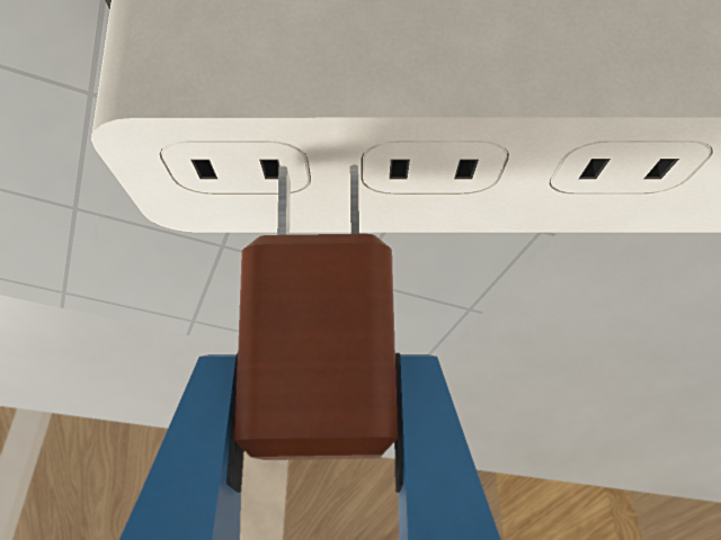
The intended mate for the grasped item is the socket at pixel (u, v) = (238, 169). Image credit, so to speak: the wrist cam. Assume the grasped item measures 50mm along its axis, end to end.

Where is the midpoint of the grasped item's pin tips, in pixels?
(319, 172)
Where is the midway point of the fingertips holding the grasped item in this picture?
(319, 361)
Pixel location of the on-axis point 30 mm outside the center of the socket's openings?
(228, 322)
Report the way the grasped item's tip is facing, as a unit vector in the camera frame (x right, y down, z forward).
[-0.01, -0.96, 0.29]
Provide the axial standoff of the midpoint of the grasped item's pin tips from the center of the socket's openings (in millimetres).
3 mm
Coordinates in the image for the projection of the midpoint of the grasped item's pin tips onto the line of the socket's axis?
(237, 182)
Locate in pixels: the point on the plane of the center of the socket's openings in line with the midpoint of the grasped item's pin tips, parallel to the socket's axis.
(319, 158)
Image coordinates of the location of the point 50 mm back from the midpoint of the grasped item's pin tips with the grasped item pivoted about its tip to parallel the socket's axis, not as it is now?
(313, 454)
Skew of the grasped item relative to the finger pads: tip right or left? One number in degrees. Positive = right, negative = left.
-1
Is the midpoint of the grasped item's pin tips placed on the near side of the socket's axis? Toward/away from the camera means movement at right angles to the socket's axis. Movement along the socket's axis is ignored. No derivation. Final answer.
Yes
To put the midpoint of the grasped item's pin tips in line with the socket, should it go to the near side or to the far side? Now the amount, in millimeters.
Far side, 6 mm
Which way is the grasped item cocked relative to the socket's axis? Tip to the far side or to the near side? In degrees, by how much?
Near side, 2 degrees
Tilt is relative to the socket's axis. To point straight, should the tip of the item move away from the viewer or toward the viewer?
away
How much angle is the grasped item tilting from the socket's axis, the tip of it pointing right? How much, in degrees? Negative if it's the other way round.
-1
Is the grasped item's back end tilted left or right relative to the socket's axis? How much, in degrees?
Right, 1 degree
